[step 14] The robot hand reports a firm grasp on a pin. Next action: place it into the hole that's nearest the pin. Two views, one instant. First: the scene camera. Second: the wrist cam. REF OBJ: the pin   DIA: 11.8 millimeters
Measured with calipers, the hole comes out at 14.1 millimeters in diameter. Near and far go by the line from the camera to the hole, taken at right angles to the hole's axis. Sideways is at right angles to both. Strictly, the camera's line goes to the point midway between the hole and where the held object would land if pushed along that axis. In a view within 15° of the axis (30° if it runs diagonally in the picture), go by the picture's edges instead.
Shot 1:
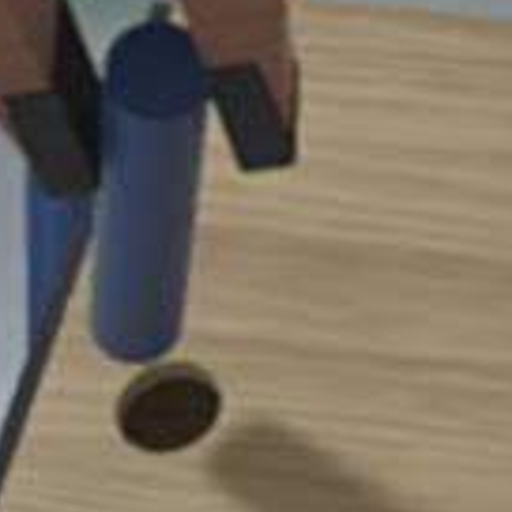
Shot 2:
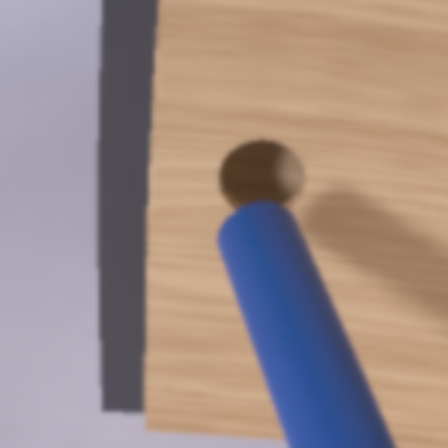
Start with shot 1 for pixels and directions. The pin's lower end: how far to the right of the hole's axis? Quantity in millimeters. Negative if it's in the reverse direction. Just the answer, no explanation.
0.0

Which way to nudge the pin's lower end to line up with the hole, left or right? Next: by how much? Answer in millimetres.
0.0 mm

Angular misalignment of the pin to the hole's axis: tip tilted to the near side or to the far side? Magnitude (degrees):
20 deg to the far side

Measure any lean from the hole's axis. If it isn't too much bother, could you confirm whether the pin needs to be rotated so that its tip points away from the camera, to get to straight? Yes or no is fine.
No

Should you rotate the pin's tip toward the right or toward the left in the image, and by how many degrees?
Toward the right, 8°

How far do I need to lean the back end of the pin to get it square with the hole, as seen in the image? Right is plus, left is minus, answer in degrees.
-8°
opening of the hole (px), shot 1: (168, 406)
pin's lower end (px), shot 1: (135, 320)
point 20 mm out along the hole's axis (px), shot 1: (135, 321)
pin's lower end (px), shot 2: (257, 234)
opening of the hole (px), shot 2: (261, 179)
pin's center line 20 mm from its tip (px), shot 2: (294, 328)
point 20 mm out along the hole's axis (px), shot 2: (256, 231)
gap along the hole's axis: 20.5 mm
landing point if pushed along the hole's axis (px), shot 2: (262, 180)
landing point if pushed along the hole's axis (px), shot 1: (169, 408)

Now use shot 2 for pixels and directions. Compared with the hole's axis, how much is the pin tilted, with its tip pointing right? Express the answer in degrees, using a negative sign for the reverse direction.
-17
